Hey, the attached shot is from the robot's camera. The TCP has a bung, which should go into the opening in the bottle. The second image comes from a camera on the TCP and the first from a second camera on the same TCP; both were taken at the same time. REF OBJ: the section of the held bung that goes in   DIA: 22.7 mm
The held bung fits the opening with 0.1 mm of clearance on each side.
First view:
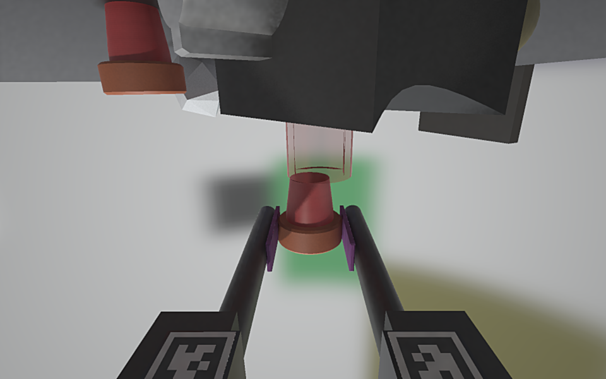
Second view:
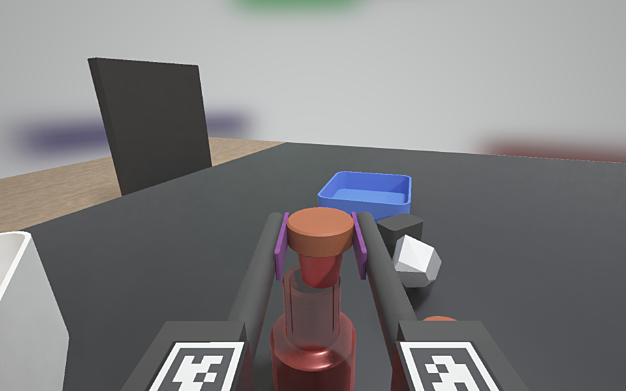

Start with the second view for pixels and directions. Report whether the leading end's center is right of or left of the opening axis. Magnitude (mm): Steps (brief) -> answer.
Leading end at (320, 277), opening at (311, 279)
Gap along the axis ≈ 1.3 mm
Pushed straight in, it lands at (320, 279)
Its miss has a component of 8.9 px right
Scale that way ≈ 1.96 px/mm
Offset = 8.9 / 1.96 = 4.5 mm
=> Right, 4.5 mm
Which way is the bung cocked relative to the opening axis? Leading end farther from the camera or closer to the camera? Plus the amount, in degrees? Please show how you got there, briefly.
If it were straight, the bung would be seen about 55° from end-on
It's seen about 55° from end-on
Its tail end leans 55 - 55 = 0°
=> 0°
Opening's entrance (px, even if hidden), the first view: (319, 174)
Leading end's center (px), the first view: (309, 177)
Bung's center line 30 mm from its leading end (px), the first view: (309, 234)
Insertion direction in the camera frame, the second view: [0.02, 0.94, 0.34]
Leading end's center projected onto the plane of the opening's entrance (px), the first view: (309, 174)
